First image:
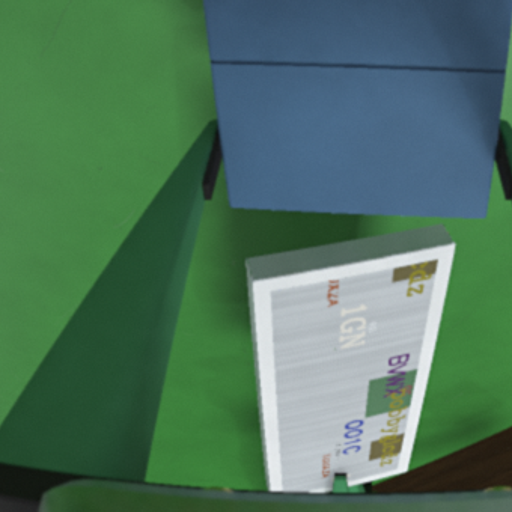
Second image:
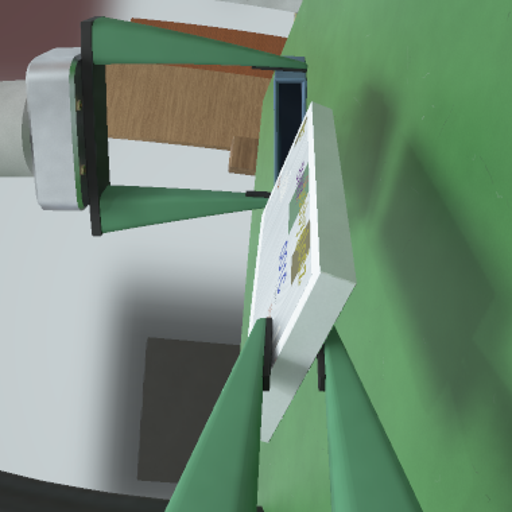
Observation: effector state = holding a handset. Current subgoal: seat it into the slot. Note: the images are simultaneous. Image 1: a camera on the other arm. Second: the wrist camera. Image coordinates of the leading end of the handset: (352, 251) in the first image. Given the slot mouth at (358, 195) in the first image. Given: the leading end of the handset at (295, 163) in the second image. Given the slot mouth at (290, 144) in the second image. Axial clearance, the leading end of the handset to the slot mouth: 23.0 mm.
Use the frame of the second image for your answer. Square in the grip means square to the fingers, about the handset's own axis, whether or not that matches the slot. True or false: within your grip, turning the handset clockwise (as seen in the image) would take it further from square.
True
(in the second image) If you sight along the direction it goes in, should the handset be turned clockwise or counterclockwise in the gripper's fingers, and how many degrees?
Counterclockwise, 22 degrees
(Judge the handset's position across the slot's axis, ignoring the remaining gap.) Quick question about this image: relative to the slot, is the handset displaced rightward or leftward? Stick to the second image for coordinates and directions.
It's displaced rightward.
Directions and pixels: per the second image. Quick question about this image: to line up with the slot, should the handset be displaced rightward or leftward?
It should be displaced leftward.
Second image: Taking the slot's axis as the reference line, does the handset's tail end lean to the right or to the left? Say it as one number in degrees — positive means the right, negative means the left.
0
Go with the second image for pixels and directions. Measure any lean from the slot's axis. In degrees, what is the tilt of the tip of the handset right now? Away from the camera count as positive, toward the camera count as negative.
-3°
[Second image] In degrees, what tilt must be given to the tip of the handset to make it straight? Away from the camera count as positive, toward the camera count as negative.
+3°
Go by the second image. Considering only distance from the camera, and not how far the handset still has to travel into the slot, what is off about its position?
It is too far from the camera
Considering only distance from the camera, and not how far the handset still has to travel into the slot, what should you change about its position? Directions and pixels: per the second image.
Move it closer to the camera
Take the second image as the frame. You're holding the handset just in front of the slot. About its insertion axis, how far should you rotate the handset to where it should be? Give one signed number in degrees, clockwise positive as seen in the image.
-22°
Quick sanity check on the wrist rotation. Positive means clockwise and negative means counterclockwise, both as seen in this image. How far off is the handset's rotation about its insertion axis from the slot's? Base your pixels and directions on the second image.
22°
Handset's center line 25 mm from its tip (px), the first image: (349, 309)
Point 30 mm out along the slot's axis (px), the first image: (358, 275)
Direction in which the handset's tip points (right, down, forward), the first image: [0.05, -0.83, -0.56]
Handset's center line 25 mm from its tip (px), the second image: (295, 186)
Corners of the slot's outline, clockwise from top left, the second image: (278, 83), (302, 83), (300, 203), (279, 203)
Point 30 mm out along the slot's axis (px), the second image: (289, 165)
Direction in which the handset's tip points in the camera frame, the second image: [-0.01, -0.62, 0.79]
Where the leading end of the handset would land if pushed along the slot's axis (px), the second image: (295, 148)
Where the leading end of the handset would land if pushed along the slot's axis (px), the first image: (352, 188)
